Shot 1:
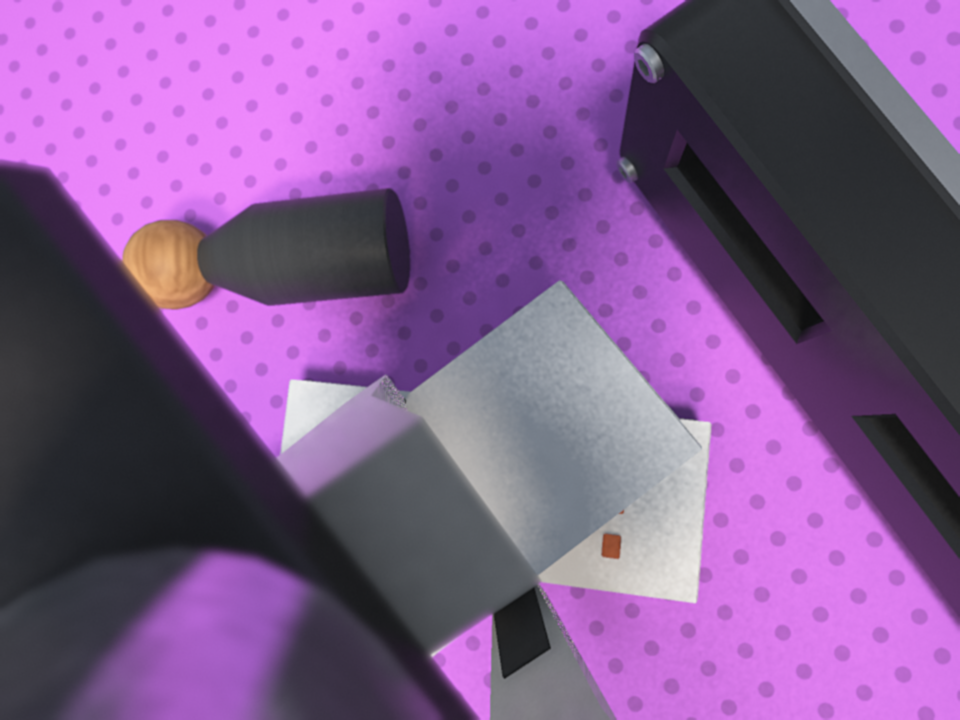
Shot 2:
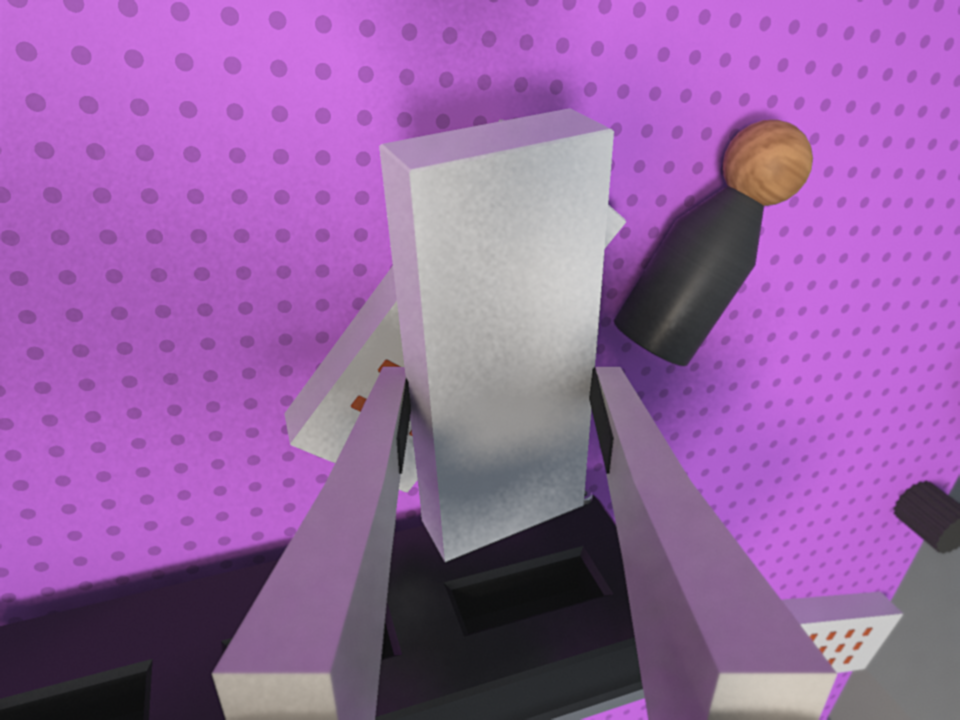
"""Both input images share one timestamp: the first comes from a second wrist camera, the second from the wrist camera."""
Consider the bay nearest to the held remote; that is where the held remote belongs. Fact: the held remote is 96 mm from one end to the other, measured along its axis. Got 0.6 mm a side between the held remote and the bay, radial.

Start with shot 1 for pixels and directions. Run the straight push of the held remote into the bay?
Not yet. Swing the held remote's back end 3 degrees toward the top of the picture and 5 degrees further from the camera, pivoting on its tip. Twist it 7 degrees clockwise, as seen from its back end. Move the held remote 0.77 cm toward the top of the picture. Then slide it straight in.
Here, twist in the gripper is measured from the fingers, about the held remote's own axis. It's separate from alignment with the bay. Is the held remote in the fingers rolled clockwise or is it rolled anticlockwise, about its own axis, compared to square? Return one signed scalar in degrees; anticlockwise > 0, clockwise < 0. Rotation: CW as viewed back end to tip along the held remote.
+26
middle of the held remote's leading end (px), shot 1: (627, 369)
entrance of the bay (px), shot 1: (739, 242)
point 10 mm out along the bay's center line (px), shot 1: (693, 273)
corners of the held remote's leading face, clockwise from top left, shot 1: (563, 281), (701, 446), (690, 455), (564, 304)
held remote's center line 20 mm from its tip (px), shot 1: (540, 435)
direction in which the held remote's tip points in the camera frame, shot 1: [0.80, -0.60, 0.03]
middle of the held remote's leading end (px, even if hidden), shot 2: (503, 513)
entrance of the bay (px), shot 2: (527, 588)
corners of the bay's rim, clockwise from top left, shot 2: (451, 585), (580, 551), (605, 591), (468, 629)
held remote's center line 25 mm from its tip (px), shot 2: (502, 440)
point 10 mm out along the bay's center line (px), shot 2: (529, 562)
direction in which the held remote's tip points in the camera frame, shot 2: [0.03, 0.81, 0.59]
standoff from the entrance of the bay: 2.97 cm
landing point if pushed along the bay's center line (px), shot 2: (501, 595)
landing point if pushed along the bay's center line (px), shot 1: (765, 276)
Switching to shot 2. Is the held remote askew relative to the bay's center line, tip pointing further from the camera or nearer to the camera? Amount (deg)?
5 degrees further
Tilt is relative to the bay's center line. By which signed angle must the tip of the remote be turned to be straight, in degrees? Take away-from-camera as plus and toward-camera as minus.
-5°
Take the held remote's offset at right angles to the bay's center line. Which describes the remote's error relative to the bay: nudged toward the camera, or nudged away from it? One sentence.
It's nudged toward the camera.
